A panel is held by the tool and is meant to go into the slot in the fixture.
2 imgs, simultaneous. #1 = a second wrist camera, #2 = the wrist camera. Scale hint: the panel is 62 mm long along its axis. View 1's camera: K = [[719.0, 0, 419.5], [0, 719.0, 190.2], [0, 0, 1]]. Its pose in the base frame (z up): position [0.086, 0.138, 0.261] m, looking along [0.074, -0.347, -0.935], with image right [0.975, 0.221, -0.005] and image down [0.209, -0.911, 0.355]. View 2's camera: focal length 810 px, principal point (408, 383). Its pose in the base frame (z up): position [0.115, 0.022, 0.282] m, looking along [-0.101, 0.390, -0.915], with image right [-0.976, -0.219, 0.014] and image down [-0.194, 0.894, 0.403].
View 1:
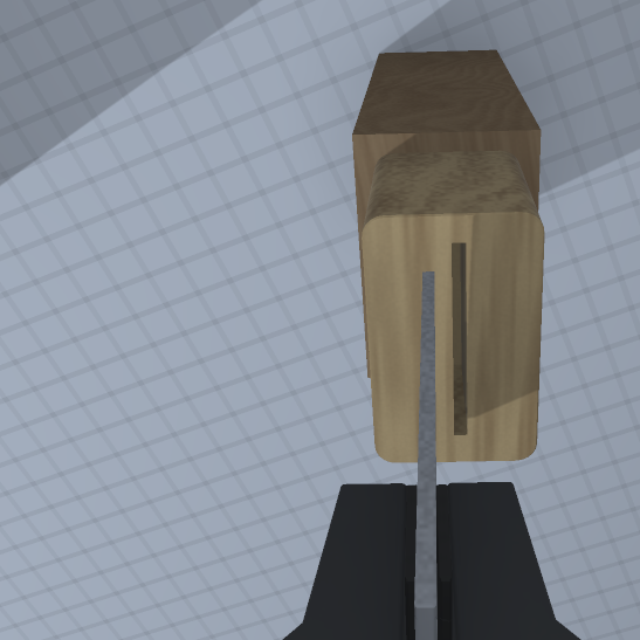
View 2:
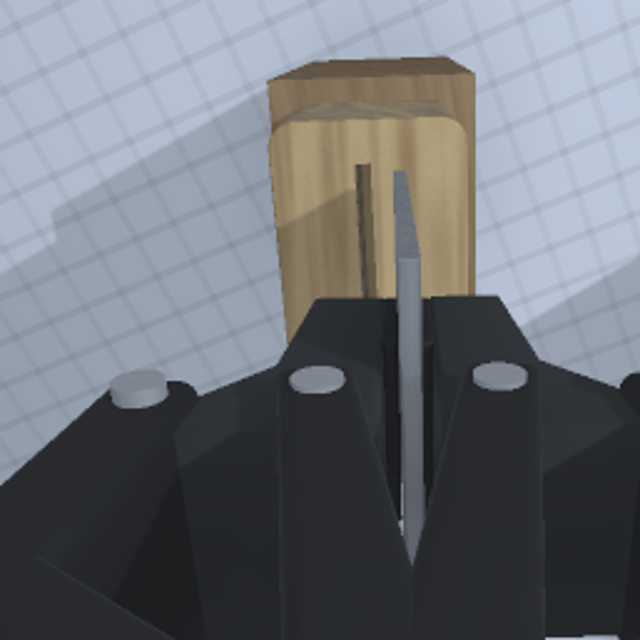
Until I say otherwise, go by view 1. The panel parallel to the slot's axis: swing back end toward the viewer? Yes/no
yes
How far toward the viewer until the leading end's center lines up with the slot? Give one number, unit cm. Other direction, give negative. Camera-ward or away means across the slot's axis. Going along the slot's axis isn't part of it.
0.02
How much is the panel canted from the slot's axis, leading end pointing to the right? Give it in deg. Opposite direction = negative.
1
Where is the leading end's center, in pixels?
(429, 373)
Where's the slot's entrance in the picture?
(459, 344)
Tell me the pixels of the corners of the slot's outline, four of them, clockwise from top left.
(451, 243), (466, 242), (467, 434), (454, 435)
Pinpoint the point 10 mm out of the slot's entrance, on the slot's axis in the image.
(462, 375)
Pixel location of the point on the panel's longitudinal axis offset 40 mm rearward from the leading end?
(428, 564)
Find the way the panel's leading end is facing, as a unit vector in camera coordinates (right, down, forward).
[0.02, -0.39, 0.92]
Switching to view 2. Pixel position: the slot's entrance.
(369, 287)
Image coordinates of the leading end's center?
(402, 299)
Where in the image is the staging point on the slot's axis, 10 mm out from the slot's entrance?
(367, 304)
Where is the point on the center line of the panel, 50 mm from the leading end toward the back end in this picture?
(410, 422)
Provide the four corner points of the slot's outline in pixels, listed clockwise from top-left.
(354, 164), (370, 163), (381, 396), (367, 396)
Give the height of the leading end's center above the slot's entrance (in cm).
0.89 cm
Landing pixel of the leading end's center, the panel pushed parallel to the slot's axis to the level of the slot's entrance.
(401, 284)
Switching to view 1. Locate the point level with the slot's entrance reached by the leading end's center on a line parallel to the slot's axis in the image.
(429, 346)
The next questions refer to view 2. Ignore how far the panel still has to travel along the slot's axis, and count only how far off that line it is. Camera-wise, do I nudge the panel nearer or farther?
farther
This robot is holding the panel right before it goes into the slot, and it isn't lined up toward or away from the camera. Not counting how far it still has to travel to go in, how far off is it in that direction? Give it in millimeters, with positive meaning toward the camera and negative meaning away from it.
+0.8 mm
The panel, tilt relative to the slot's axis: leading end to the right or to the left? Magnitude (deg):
0°
